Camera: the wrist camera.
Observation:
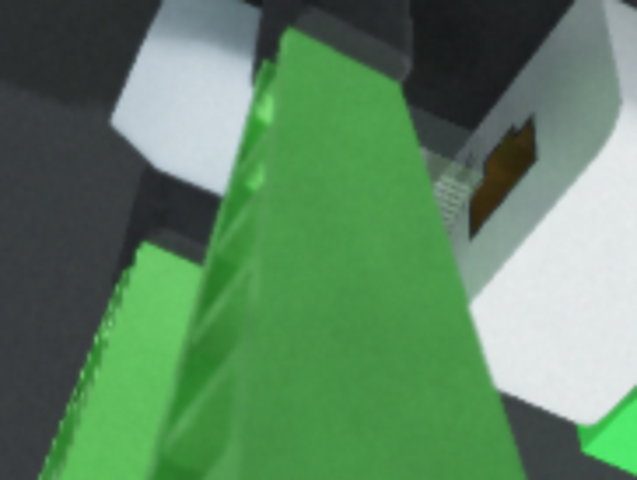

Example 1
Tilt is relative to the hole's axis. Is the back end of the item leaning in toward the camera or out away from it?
away
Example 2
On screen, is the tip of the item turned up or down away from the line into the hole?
up
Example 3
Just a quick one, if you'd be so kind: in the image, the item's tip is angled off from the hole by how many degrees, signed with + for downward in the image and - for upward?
-2°
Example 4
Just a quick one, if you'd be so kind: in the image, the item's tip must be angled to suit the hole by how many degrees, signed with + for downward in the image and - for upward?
+2°
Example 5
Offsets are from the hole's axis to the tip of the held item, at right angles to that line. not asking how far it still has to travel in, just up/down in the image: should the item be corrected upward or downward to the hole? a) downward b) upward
b
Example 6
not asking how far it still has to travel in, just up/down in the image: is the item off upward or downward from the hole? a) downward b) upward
a
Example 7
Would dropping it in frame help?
No
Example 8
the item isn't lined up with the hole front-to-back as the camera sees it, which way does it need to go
back, away from the camera
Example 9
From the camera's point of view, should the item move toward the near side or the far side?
Toward the far side.
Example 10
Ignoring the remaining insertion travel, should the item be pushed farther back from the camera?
Yes.
